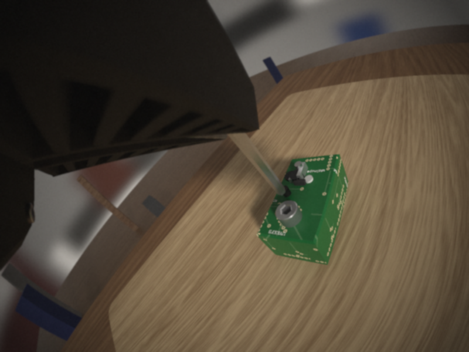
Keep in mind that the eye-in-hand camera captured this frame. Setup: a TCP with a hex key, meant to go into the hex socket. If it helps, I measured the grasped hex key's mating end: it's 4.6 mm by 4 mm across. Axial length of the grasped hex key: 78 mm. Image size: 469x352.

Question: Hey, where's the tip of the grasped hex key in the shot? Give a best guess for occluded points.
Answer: (281, 191)
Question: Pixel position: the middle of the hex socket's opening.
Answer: (285, 209)
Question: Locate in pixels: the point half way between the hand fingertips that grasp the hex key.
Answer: (234, 115)
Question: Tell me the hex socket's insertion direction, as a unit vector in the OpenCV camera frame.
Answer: [0.55, 0.68, 0.48]
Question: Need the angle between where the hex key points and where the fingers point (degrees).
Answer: 34 deg
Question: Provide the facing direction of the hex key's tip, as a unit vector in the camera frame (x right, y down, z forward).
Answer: [0.48, 0.45, 0.75]
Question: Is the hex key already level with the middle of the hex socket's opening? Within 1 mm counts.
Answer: yes
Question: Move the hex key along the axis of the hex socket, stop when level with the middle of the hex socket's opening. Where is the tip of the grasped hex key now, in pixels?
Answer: (282, 192)
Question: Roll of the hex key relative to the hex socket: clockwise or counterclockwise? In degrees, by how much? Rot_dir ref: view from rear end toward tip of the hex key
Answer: Unclear from this view: probably between 12 deg clockwise and 20 deg counterclockwise. I'd look again from closer, or from another side.
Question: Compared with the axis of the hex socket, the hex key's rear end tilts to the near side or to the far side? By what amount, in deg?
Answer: near side, 21 deg
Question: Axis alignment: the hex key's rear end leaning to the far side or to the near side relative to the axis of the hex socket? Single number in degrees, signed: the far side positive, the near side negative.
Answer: -21
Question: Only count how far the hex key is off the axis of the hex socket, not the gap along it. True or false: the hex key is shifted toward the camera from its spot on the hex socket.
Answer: False
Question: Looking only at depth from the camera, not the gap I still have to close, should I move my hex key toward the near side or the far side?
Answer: Toward the near side.
